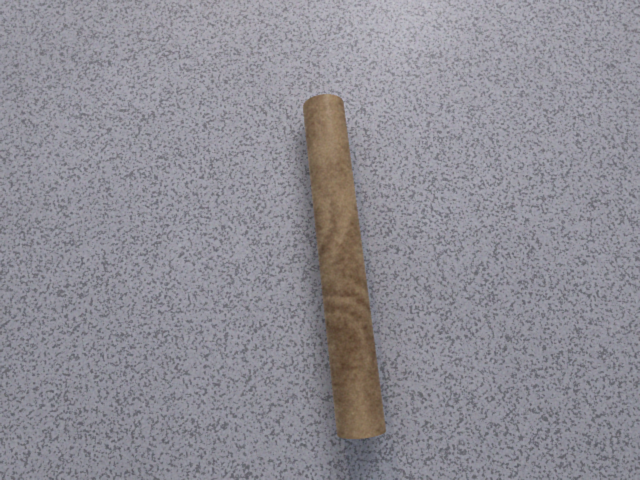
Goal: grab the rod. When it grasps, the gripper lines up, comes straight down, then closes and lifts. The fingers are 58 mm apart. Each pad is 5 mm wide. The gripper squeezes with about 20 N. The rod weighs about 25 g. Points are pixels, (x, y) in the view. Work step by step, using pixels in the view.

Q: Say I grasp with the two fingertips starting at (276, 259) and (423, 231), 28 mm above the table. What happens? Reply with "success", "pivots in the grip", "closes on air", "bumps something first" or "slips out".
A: Way in: clear.
Between the pads: nothing. They close 8 mm short of it.
Answer: closes on air
